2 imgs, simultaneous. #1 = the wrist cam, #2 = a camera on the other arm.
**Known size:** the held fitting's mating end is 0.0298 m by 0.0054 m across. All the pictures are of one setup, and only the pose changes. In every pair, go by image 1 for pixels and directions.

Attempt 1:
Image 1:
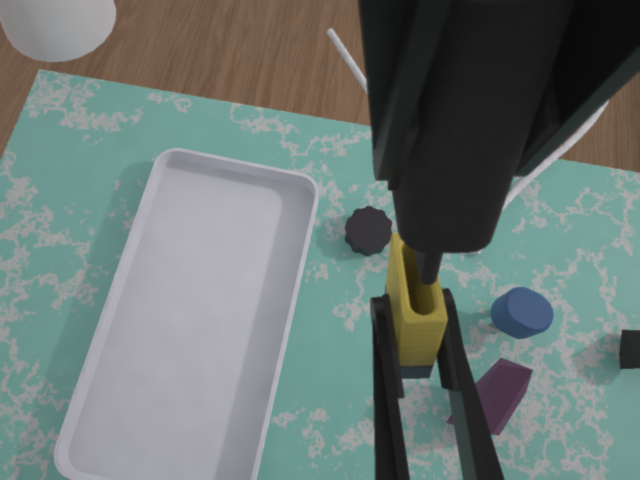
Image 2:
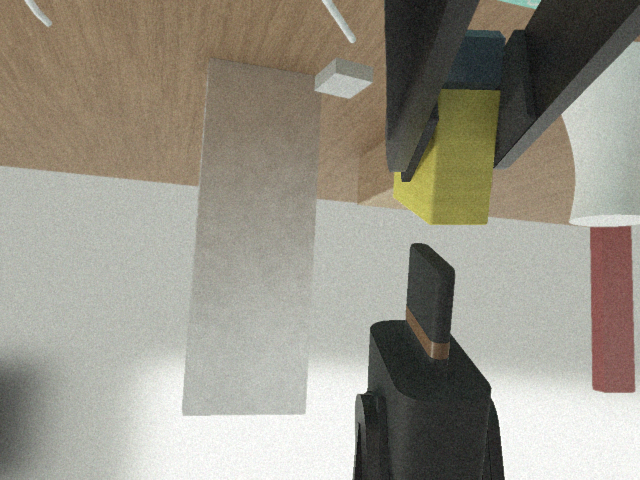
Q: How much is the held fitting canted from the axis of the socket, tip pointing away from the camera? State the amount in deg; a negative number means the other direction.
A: 0

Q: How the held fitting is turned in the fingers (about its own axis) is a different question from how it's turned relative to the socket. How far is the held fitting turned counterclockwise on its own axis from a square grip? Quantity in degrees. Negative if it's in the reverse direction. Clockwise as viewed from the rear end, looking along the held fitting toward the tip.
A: 0

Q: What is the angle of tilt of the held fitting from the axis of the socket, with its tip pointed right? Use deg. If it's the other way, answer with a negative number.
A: 0

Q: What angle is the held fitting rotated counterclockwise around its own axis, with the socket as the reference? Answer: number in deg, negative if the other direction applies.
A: 0

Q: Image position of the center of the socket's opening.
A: (417, 273)

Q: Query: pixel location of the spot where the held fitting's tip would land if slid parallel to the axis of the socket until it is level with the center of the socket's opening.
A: (417, 273)

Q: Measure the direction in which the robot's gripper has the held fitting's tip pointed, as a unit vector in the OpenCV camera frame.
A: [0.02, 0.65, 0.76]

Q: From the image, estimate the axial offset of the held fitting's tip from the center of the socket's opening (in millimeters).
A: 13.0 mm

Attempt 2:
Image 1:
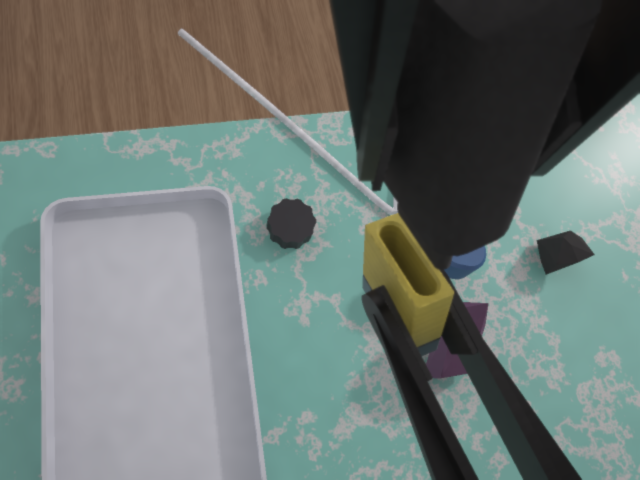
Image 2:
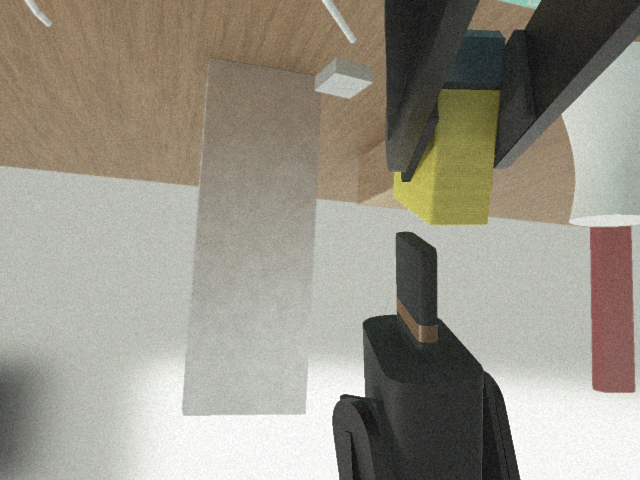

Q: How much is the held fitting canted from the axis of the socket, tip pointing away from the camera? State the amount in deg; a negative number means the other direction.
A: +5

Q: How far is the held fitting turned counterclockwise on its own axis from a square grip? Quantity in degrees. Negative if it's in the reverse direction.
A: +23

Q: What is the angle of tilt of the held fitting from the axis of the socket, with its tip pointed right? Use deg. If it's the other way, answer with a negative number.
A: 0

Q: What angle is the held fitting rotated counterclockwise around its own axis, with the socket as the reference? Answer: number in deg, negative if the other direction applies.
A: +1

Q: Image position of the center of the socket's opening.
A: (407, 256)

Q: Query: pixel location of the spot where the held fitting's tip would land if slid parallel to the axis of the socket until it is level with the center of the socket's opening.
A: (419, 251)

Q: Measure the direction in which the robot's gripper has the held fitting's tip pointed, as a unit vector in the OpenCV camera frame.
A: [0.07, 0.54, 0.84]

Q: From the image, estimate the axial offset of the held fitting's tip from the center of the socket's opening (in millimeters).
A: 8.6 mm
